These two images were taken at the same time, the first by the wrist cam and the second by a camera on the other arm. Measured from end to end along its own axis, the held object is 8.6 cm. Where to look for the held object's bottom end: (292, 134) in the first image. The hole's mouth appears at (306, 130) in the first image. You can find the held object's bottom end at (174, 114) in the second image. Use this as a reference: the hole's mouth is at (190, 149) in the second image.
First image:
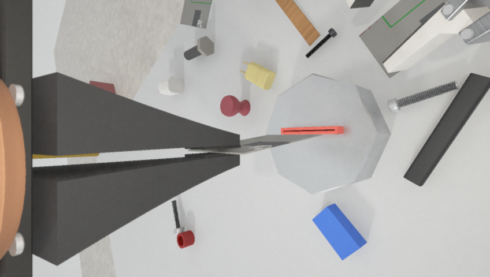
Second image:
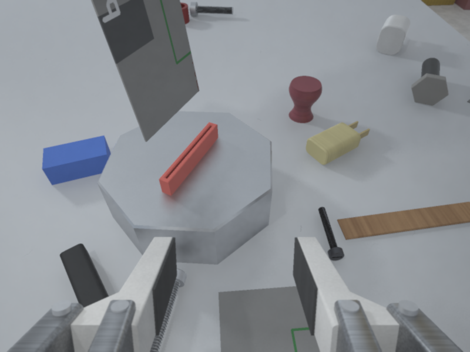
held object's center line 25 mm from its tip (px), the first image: (274, 138)
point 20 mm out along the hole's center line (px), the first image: (294, 130)
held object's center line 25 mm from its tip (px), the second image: (162, 73)
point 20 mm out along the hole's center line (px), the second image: (186, 124)
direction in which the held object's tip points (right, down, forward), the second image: [0.12, 0.73, 0.68]
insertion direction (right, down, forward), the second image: [0.01, 0.69, 0.73]
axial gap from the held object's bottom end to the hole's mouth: 28.3 mm
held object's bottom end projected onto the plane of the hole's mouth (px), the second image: (181, 151)
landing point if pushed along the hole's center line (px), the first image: (310, 135)
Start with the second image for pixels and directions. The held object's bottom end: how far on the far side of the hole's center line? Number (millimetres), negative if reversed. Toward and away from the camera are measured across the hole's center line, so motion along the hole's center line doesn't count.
-0.4
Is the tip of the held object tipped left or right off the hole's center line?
right
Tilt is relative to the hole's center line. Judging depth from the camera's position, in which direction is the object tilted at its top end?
Away from the camera's position
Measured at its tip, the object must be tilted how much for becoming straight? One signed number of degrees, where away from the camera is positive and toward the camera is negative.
+5°
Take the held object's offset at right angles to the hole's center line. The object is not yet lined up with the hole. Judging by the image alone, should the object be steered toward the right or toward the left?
Toward the right
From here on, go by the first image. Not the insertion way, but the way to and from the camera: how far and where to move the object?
4.2 mm farther from the camera
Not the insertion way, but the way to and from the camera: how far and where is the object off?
4.2 mm too close to the camera
